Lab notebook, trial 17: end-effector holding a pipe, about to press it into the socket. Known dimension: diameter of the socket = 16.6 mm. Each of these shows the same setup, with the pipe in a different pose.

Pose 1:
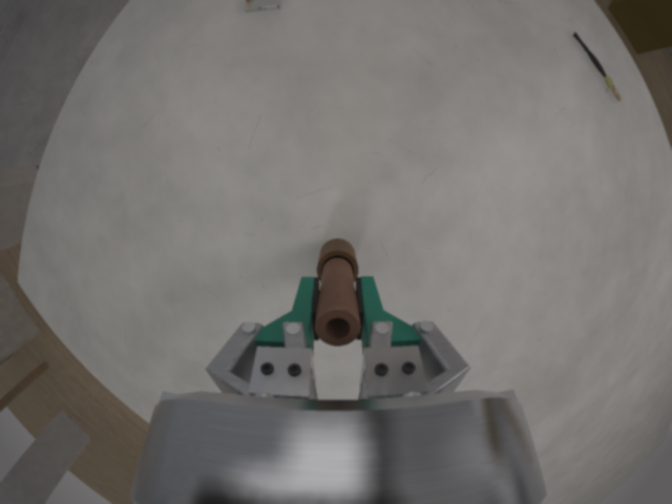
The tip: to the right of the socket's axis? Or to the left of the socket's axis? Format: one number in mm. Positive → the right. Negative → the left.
0
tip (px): (337, 272)
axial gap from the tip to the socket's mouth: 2 mm

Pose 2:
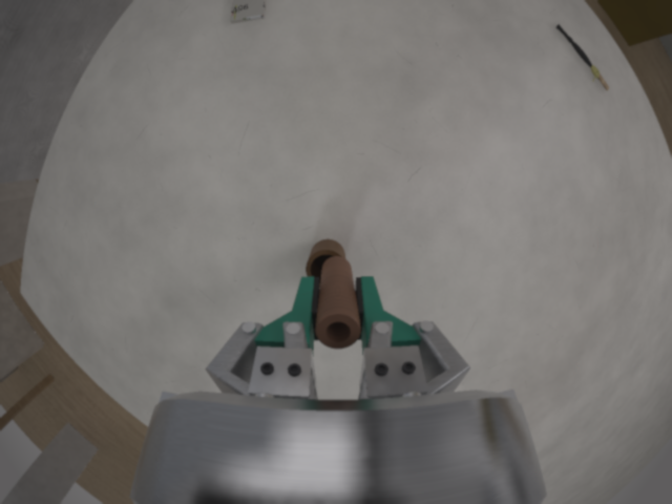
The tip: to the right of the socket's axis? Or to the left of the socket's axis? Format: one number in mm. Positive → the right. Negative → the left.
5
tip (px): (336, 270)
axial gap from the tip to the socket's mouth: 5 mm

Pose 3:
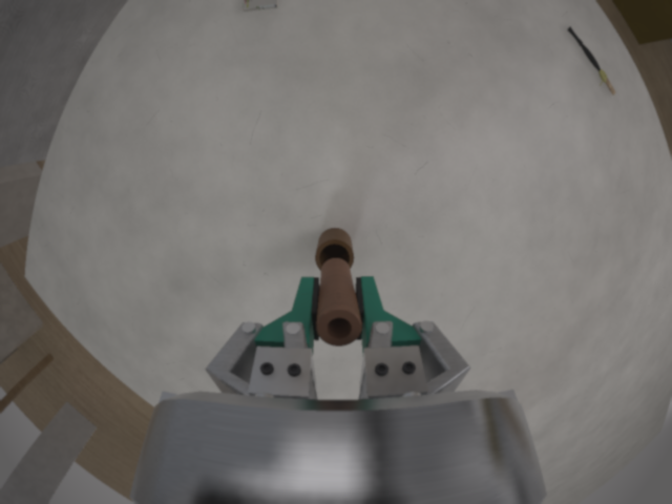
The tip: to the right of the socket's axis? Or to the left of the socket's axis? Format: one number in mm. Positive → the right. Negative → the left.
1
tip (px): (335, 272)
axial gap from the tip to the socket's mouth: 15 mm

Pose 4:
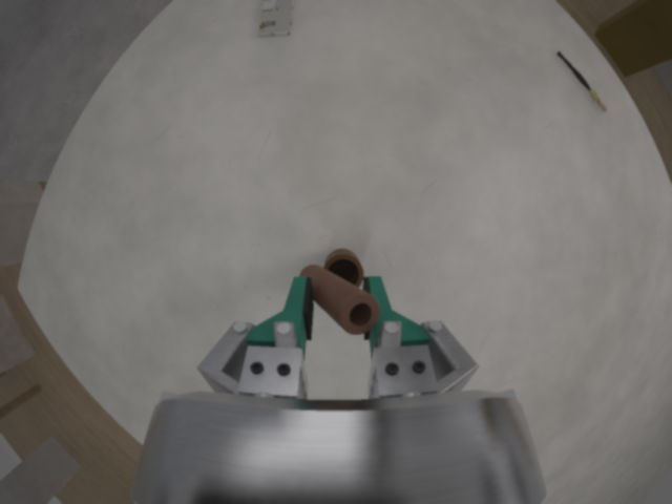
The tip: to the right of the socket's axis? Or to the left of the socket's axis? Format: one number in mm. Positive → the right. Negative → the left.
-15
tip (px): (312, 279)
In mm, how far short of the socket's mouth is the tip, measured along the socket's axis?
Can't tell exactly from nearly end-on: probably 3 to 19 mm. A look from the side would help.

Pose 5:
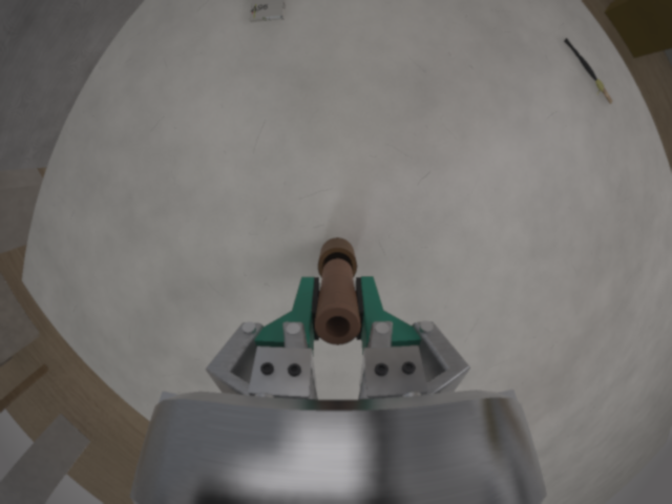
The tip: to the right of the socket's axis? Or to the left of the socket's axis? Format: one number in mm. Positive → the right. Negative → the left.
0
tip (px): (337, 273)
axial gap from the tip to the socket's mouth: 10 mm

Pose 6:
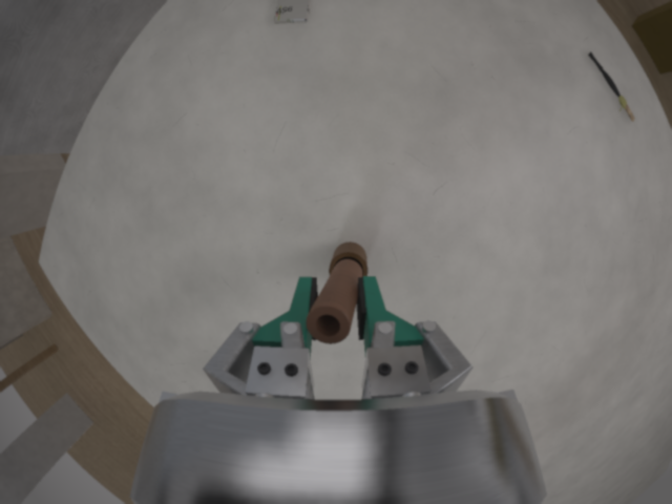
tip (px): (347, 273)
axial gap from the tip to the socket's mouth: 12 mm
